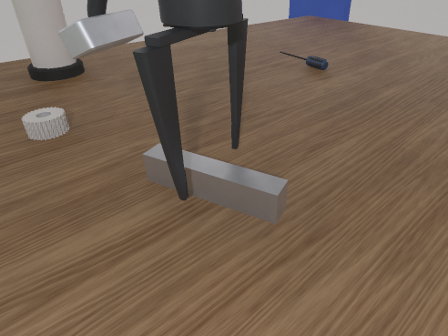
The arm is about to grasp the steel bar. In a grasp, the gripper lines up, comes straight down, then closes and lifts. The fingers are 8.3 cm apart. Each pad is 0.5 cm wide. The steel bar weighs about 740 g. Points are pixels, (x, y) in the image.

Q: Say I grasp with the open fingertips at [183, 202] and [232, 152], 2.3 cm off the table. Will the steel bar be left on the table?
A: No
